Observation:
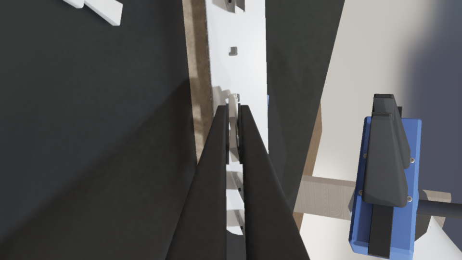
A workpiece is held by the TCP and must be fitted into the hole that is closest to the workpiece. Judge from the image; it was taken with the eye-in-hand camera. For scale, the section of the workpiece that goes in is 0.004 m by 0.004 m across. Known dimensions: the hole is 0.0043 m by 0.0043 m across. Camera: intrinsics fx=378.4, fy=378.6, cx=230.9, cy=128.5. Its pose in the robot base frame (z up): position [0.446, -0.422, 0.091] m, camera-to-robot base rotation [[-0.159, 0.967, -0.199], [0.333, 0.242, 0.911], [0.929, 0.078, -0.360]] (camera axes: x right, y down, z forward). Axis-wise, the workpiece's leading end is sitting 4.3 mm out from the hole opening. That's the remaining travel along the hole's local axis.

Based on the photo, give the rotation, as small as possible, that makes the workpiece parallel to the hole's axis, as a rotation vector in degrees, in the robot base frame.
[-4, -16, -17]

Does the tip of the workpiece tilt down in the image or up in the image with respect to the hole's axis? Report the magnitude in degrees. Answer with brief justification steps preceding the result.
Tip at [232, 96]
30 mm back along its center line: [234, 139]
If it were straight, that would be at [248, 115]
The difference has a component of 24.9 px down in the image
At about 2.33 px/mm, that's 24.9 / 2.33 = 10.7 mm
Its rear end leans asin(10.7 / 30) = 21° that way, so its tip points up in the image
Answer: up, 21 degrees

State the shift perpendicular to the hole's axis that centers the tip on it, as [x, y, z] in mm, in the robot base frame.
[1.0, 2.0, 1.7]

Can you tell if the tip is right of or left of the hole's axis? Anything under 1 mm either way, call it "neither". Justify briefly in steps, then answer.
Tip at [232, 96], hole at [235, 98]
Gap along the axis ≈ 4.3 mm
Pushed straight in, it lands at [231, 94]
Its miss has a component of 4.3 px left
Scale that way ≈ 2.02 px/mm
Offset = 4.3 / 2.02 = 2.1 mm
Answer: left

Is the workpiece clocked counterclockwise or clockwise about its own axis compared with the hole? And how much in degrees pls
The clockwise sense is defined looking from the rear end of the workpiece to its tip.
Unclear from this view: probably between 9 degrees clockwise and 20 degrees counterclockwise. I'd look again from closer, or from another side.

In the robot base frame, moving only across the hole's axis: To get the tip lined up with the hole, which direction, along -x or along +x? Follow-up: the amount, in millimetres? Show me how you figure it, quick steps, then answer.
Move right ≈ 2.1 mm, along [-0.26, 0.49, 0.84]
Move down in the image ≈ 1.8 mm, along [0.85, 0.53, -0.05]
x: 2.1 × -0.26 + 1.8 × 0.85 = 1.0 mm
Answer: +x, 1.0 mm

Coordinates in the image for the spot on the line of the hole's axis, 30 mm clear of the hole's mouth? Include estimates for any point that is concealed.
[250, 116]

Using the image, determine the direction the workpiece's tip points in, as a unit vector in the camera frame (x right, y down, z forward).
[-0.01, -0.65, 0.76]

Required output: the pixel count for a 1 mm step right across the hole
2.0

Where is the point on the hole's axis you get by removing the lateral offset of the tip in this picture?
[237, 100]
